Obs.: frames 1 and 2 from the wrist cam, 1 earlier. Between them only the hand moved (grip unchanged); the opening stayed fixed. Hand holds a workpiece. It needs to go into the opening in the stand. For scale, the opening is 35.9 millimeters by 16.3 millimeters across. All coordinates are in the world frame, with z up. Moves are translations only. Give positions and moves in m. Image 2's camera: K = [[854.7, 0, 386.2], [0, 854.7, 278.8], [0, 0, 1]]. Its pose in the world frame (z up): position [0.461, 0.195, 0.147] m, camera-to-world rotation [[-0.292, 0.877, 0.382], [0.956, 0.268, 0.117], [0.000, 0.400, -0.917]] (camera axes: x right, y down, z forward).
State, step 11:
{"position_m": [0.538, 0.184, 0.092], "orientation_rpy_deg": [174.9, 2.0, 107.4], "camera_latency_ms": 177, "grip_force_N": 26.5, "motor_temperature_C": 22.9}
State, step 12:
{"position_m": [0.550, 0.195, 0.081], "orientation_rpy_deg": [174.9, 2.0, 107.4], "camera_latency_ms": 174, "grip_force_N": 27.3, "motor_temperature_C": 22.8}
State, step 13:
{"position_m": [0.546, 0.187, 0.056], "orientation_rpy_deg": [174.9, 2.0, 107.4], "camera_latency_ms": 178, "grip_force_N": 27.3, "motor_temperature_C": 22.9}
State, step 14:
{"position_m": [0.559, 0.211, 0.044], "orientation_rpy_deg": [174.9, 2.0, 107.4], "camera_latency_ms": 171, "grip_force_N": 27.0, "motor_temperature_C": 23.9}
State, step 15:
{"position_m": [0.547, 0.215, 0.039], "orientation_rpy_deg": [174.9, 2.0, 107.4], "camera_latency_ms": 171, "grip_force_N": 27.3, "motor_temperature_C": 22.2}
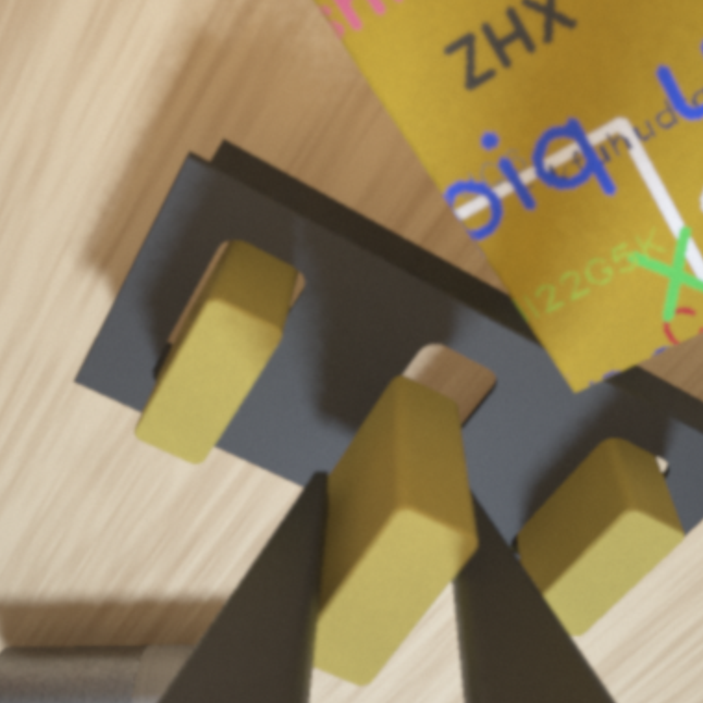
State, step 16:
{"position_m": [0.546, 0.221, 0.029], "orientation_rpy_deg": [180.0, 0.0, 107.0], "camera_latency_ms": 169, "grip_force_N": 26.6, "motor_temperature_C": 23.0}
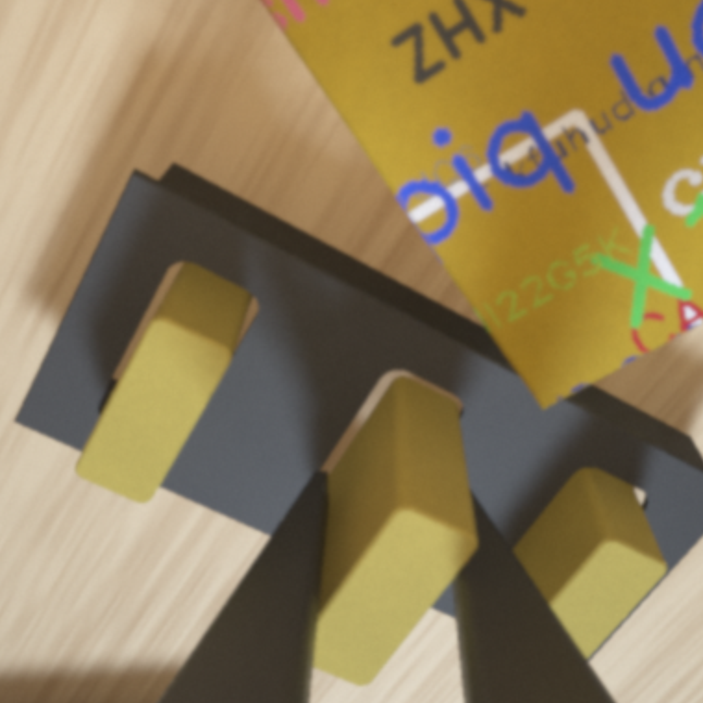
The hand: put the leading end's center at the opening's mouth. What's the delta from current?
[0.001, 0.000, 0.000]
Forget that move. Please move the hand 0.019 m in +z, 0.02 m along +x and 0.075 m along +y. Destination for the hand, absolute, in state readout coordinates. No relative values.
[0.566, 0.296, 0.048]
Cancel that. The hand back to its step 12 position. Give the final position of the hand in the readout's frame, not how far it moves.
[0.550, 0.195, 0.081]
